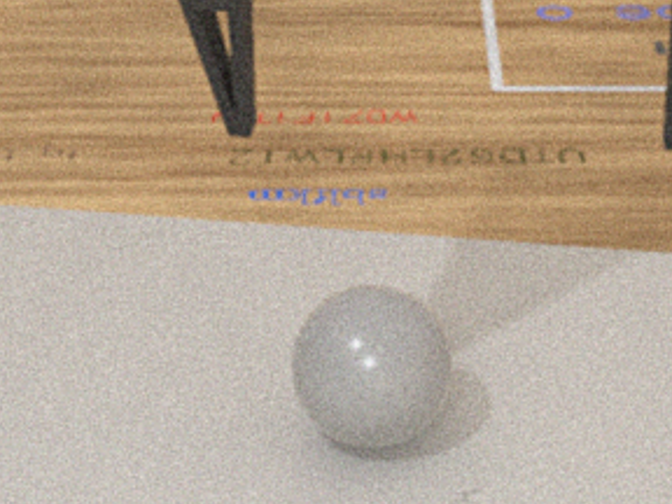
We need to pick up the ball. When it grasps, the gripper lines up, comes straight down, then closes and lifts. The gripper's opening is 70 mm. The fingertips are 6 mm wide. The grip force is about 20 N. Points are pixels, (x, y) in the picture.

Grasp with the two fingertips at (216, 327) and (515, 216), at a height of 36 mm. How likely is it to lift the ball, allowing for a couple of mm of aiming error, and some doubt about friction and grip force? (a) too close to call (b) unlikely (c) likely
b
